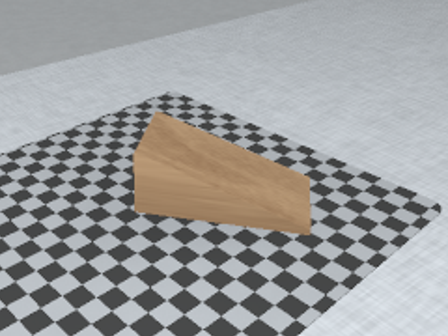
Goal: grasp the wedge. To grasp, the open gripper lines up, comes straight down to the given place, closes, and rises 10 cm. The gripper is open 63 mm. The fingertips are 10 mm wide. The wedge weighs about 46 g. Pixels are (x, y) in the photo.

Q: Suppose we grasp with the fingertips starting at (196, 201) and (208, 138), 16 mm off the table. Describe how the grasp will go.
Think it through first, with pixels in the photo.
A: Way in: clear.
The fingers overlap it by 9 mm from their tips.
Width at the pads: 48 mm
Once gripped, the pads press on it head-on.
Weight: about 46 g
Center of mass: (203, 175), 1 mm horizontally from the middle of where it's gripped
The pads can hold that.
Answer: It's held firmly, and lifts cleanly.
